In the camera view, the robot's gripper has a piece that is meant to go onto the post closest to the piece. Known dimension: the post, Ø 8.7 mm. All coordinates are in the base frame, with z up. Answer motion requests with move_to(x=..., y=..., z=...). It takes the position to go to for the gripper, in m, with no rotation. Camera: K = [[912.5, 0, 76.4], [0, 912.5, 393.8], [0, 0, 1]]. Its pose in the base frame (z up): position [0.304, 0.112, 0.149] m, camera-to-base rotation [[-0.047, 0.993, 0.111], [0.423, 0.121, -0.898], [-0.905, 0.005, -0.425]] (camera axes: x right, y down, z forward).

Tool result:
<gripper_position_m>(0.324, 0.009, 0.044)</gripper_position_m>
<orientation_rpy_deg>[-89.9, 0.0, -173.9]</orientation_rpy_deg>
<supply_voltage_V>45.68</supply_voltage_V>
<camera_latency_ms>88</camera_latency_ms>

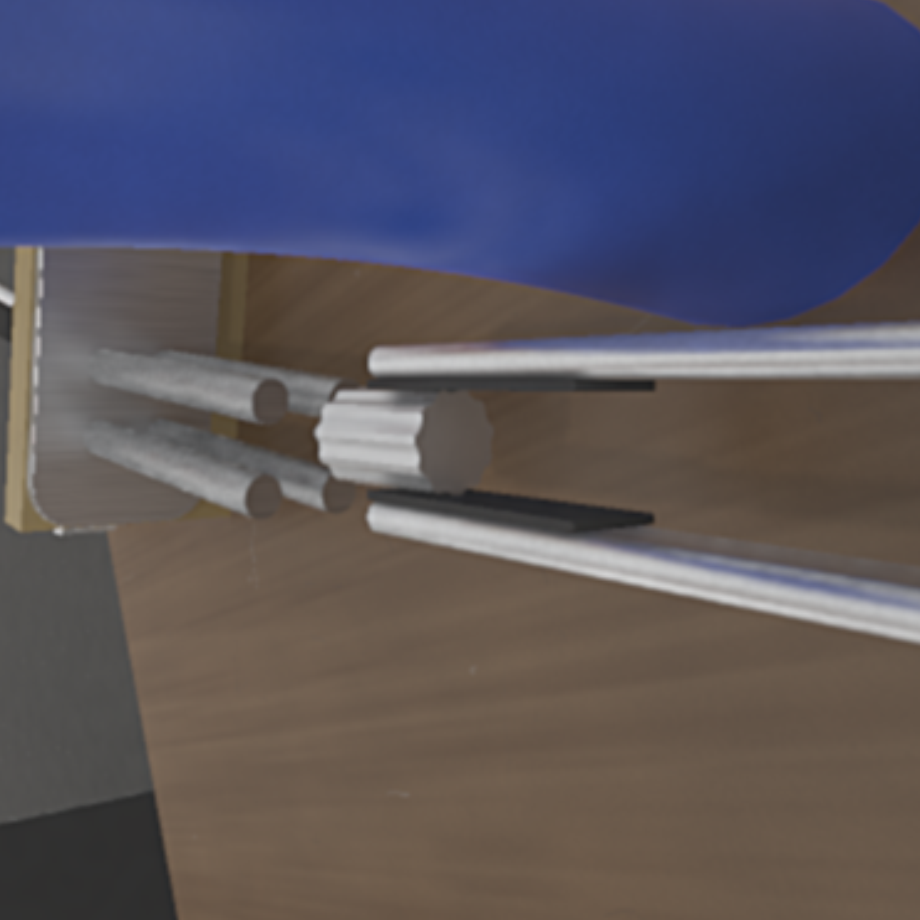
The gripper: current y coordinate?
0.009 m

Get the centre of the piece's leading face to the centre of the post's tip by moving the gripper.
move_to(x=0.322, y=-0.014, z=0.044)
